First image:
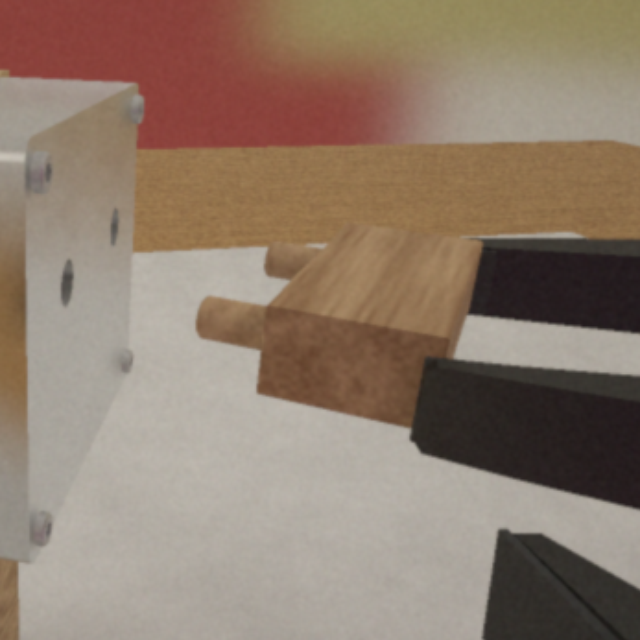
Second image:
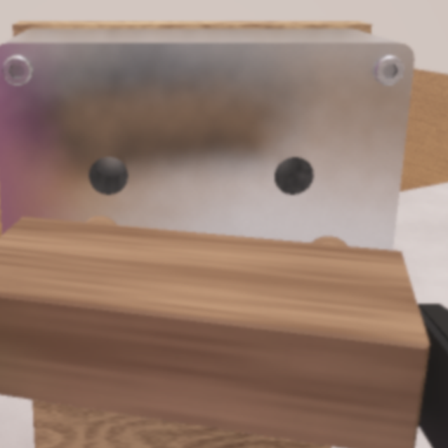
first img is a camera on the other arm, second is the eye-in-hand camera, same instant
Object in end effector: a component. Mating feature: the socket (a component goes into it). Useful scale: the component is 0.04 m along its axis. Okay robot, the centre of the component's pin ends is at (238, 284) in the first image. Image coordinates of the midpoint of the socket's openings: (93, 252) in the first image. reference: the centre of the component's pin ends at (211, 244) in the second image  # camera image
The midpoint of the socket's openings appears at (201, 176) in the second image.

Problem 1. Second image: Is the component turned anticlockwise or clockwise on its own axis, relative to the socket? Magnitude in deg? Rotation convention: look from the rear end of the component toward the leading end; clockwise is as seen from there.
0 degrees

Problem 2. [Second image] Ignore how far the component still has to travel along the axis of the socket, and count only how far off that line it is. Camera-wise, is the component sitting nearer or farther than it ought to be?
farther

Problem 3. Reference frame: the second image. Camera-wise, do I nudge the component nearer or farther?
nearer

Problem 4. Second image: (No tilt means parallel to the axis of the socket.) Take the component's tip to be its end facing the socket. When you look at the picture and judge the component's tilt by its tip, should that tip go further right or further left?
The tip should go further left.

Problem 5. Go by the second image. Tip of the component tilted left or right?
Right

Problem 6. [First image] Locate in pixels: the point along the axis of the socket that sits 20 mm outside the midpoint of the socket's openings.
(193, 261)

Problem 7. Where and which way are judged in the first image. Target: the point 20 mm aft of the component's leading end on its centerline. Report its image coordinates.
(343, 302)

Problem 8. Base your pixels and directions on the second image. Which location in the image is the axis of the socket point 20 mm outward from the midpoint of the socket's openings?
(210, 207)

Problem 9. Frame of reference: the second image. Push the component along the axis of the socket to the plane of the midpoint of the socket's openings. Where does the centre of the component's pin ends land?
(198, 192)

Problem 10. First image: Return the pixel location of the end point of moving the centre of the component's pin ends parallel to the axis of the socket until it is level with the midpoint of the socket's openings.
(92, 271)

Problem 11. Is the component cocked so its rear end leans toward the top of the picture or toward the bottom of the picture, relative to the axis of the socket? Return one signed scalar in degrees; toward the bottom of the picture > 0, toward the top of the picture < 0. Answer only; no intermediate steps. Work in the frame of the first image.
4

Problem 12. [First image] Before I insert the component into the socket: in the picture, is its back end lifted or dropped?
Dropped
